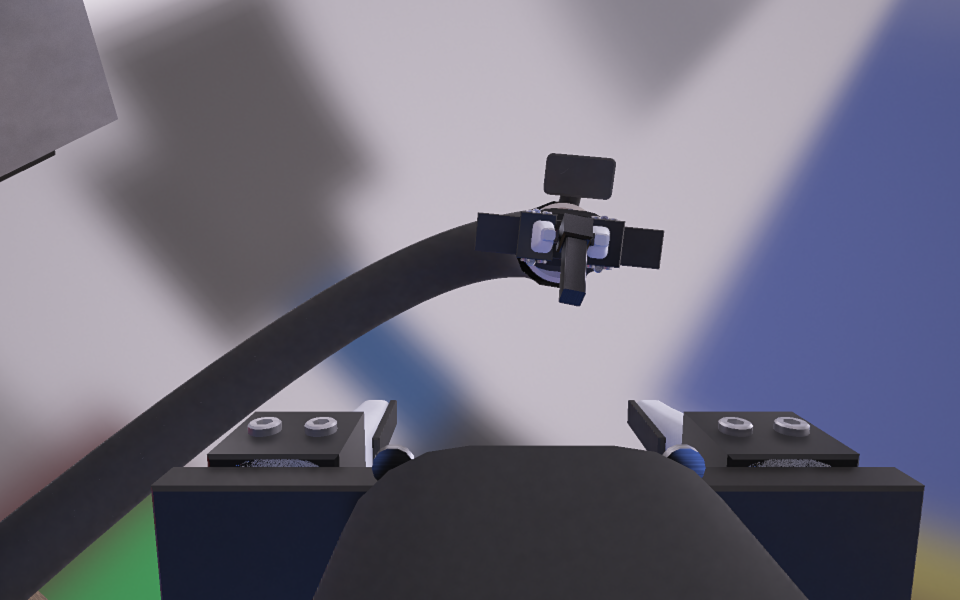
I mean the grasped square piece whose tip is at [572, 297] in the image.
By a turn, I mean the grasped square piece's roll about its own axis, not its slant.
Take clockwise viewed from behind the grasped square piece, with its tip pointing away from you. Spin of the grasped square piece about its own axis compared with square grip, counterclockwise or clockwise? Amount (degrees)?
8° counterclockwise
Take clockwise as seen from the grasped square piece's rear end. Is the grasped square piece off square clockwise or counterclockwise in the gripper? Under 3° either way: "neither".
Counterclockwise
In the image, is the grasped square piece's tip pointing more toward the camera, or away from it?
Toward
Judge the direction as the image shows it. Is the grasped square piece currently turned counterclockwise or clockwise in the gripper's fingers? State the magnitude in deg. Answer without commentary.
8° clockwise
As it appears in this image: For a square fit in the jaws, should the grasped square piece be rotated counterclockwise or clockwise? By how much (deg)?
8° counterclockwise
